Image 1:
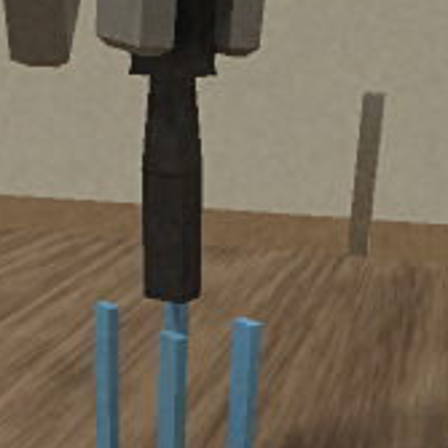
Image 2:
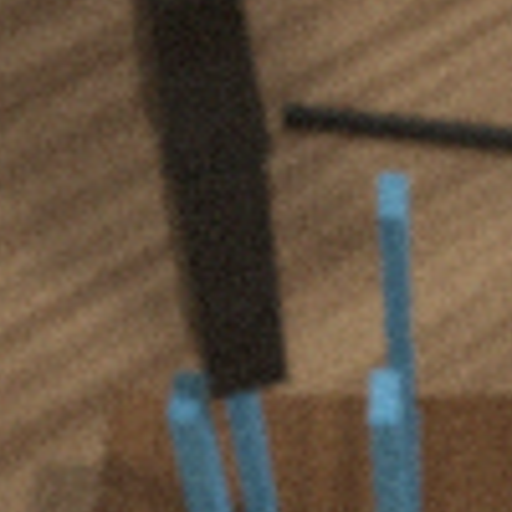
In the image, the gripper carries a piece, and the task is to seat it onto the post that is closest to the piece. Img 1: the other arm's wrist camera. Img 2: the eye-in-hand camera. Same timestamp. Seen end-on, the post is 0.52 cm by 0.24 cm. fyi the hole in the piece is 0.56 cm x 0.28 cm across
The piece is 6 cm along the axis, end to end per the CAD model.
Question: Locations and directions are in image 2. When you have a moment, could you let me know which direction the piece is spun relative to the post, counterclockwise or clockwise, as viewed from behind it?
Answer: Counterclockwise

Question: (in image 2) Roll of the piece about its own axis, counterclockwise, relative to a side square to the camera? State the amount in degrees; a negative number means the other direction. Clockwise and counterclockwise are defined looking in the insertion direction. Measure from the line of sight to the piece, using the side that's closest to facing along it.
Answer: 9

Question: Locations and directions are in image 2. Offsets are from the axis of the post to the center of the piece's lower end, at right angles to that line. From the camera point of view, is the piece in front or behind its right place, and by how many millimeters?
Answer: Behind, 3 mm

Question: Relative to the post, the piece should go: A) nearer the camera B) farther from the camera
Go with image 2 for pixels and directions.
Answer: A

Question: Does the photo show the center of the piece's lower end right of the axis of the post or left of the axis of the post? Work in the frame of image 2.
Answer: right

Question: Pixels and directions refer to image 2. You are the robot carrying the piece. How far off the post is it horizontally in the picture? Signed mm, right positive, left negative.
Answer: +5 mm
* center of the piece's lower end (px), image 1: [171, 297]
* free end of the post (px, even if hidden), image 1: [177, 294]
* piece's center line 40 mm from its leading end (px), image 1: [172, 72]
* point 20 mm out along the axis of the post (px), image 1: [179, 190]
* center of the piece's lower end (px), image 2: [236, 352]
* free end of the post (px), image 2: [185, 395]
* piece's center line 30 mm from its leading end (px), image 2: [195, 53]
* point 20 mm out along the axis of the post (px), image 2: [146, 213]
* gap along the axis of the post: 0.001 m
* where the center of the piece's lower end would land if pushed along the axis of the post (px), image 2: [237, 358]
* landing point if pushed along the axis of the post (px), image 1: [171, 301]
